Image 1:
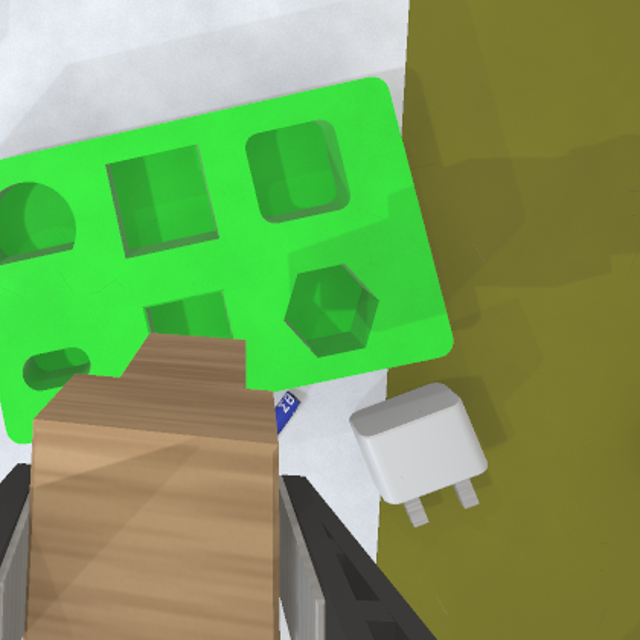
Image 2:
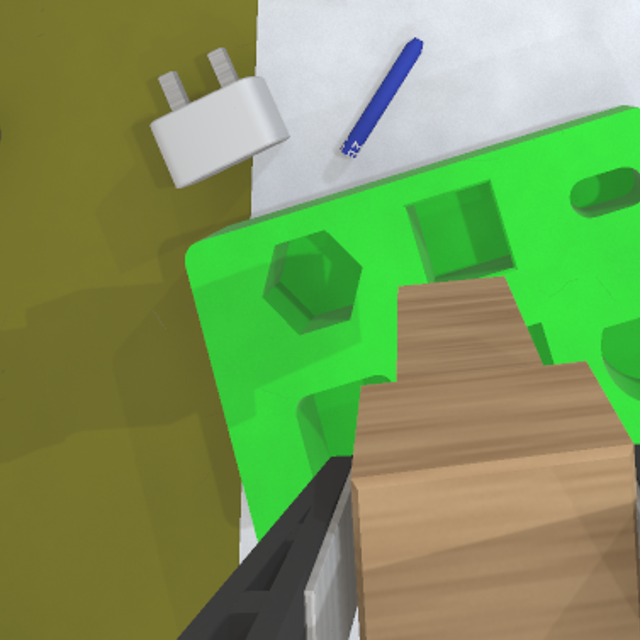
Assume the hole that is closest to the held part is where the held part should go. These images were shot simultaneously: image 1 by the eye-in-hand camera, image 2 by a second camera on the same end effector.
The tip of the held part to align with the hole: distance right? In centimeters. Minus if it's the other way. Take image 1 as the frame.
0.08
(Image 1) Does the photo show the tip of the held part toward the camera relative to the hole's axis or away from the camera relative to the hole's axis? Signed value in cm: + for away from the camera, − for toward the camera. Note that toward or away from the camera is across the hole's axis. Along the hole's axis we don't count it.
-0.97
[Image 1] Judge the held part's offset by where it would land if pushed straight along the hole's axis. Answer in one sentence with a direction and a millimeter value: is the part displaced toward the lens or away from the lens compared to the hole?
It is displaced 9.7 mm toward the lens.
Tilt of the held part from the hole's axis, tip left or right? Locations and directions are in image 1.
right
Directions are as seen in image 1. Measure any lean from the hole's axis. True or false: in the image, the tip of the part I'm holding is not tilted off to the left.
True
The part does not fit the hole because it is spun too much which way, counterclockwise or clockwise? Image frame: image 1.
clockwise
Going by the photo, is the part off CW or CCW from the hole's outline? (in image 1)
It's off 14° CW.
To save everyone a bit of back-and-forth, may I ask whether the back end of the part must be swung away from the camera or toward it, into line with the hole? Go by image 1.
Away
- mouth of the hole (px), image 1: (193, 339)
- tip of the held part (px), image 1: (196, 387)
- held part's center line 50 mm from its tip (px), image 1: (175, 464)
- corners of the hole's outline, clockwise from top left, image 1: (145, 308), (222, 291), (241, 371), (162, 388)
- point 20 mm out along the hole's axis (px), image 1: (195, 358)
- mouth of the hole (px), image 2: (459, 237)
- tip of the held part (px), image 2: (454, 334)
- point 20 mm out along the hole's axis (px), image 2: (456, 251)
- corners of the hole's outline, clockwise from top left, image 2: (405, 207), (488, 182), (514, 267), (430, 293)
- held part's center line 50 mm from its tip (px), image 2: (475, 449)
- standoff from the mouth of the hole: 6.99 cm
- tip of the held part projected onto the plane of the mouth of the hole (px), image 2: (466, 263)
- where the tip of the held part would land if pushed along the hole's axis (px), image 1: (187, 315)
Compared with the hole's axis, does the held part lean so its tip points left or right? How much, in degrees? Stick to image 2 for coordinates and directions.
left, 8°
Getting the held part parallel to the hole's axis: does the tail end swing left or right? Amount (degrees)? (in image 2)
left, 8°
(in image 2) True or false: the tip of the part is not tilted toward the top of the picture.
False
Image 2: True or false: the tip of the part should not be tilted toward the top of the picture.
True
